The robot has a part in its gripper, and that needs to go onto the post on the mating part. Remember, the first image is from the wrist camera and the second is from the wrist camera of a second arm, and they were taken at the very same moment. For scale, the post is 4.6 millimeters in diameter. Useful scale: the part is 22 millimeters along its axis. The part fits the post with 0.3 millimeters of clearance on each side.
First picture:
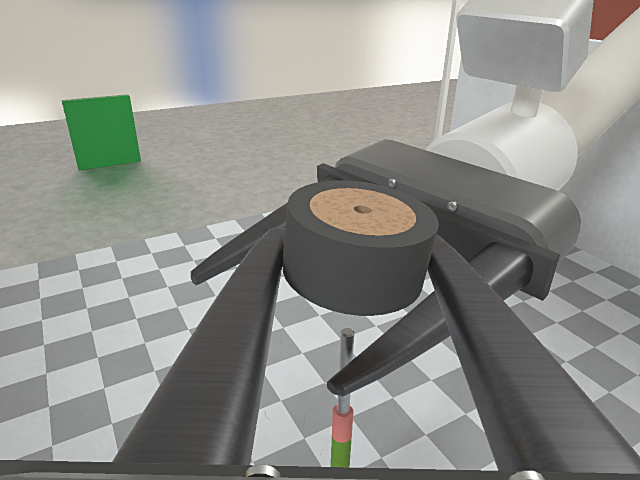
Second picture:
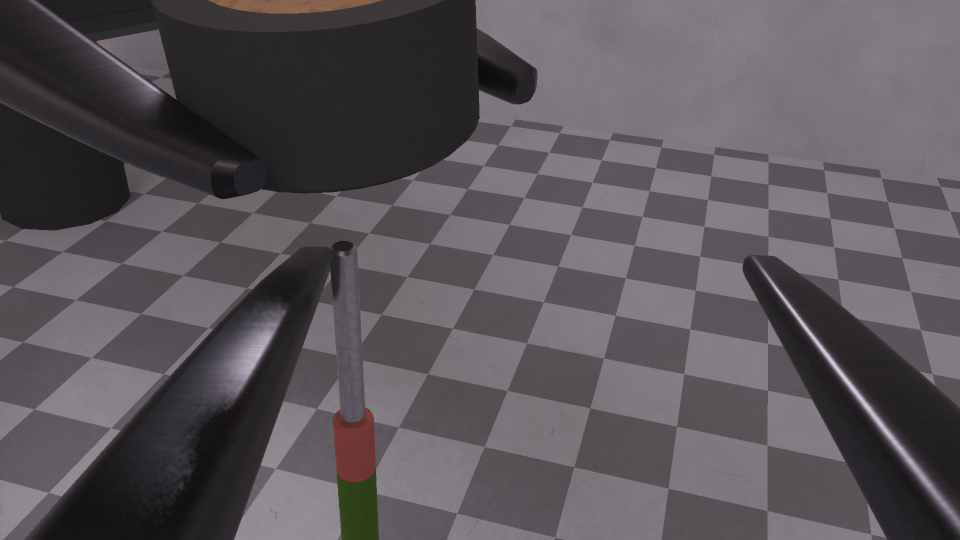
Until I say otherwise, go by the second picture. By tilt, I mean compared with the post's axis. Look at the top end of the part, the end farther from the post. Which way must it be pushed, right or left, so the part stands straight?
Right
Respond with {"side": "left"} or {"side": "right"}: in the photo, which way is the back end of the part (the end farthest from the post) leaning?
{"side": "left"}
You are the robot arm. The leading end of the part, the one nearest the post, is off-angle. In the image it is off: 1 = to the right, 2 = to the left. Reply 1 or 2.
1
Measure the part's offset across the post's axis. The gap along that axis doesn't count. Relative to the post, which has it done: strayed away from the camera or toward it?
toward
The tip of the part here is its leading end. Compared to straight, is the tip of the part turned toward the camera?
No
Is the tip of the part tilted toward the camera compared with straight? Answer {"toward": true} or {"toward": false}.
{"toward": false}
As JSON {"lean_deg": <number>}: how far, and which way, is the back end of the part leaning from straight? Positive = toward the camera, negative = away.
{"lean_deg": 3}
